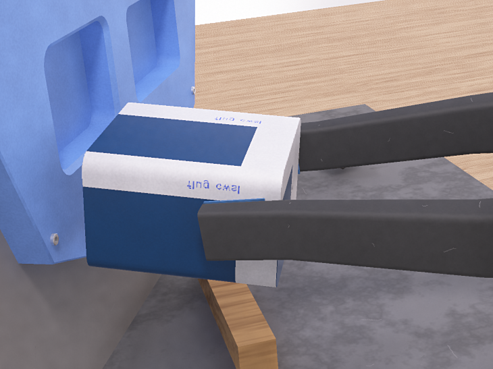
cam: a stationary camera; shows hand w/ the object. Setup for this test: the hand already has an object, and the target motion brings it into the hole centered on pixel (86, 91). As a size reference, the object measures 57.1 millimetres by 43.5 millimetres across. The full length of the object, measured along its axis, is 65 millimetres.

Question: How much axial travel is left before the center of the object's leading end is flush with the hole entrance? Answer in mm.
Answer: 15.6 mm
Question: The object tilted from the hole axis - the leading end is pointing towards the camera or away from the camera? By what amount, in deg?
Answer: 5 degrees towards
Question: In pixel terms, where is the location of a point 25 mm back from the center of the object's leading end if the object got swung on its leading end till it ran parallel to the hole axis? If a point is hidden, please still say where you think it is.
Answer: (176, 181)
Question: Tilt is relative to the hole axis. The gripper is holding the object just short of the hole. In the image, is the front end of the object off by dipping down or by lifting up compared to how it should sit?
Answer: up
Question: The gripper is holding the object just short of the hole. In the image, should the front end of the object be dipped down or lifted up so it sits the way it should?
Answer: down
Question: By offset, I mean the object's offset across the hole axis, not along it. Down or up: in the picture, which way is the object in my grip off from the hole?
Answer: down
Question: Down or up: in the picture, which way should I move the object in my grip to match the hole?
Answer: up
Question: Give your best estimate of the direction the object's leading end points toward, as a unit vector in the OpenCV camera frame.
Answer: [-0.99, -0.10, 0.11]
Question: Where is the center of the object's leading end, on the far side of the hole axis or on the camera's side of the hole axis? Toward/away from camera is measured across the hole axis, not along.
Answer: camera's side
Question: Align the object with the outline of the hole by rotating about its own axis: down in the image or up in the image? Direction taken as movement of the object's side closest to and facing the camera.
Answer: up
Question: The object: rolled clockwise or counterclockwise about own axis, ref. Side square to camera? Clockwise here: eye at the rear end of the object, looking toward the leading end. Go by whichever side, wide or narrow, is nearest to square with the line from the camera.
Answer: counterclockwise
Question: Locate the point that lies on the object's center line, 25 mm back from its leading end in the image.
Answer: (177, 187)
